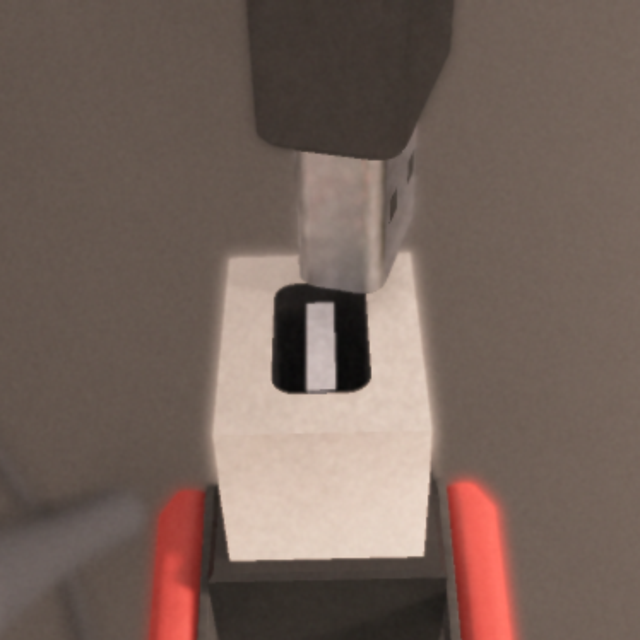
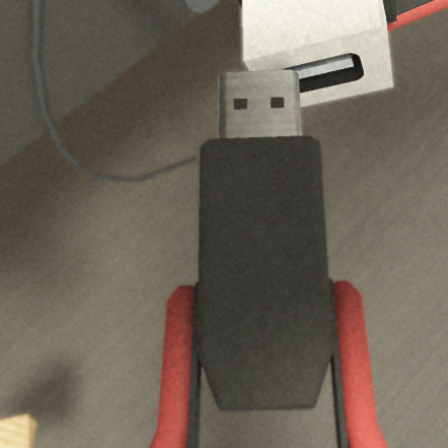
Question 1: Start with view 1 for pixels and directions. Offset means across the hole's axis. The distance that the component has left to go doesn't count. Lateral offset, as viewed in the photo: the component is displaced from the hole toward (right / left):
Right

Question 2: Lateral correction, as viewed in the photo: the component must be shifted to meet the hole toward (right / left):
Left

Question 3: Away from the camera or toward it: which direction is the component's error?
Away from the camera.

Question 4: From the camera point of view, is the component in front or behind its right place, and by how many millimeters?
Behind, 8.4 mm

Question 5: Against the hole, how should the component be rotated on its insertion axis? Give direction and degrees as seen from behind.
Anticlockwise 17°

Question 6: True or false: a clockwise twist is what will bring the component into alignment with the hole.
False
